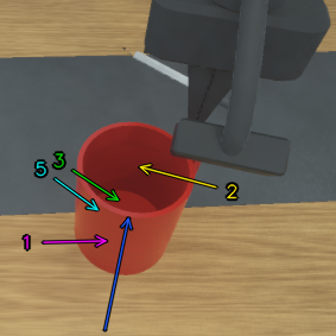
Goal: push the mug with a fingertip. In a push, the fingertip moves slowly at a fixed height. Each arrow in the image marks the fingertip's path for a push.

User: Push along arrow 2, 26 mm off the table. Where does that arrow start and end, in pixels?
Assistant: From (216, 187) to (140, 167)

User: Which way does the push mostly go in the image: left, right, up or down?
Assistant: left

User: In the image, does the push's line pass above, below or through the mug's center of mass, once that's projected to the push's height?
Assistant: Above it

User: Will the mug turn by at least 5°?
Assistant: Yes.
